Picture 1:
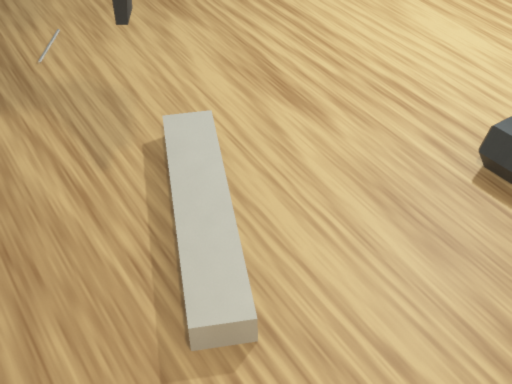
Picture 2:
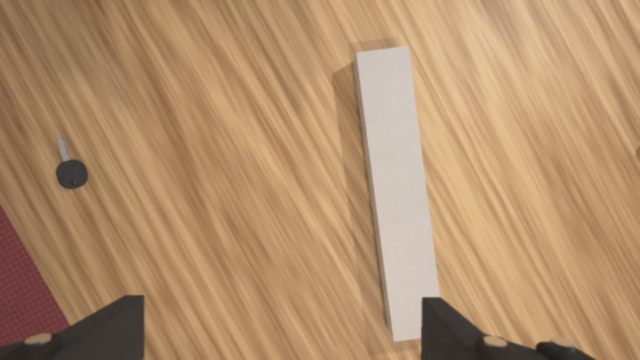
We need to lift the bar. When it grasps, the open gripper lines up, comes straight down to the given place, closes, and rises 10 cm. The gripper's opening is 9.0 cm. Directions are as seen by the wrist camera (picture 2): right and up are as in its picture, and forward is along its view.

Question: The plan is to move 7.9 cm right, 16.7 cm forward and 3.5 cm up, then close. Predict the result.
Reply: It's held firmly, and lifts cleanly.

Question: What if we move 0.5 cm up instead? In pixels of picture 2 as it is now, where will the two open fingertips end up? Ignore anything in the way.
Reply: (144, 312) and (421, 314)

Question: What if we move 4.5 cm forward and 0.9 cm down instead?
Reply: (195, 304) and (392, 306)

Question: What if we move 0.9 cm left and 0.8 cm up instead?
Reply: (116, 301) and (392, 303)

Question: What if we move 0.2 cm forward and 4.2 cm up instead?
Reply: (147, 198) and (419, 201)
